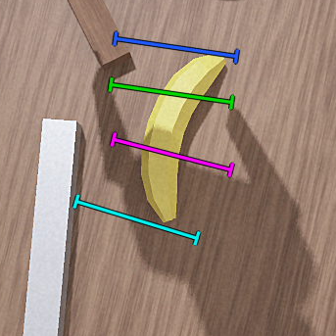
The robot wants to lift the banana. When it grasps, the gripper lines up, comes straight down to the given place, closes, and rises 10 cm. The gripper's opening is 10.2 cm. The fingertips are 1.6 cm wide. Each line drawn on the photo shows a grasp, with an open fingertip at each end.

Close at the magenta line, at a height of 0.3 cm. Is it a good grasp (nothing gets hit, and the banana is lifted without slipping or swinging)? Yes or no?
Yes
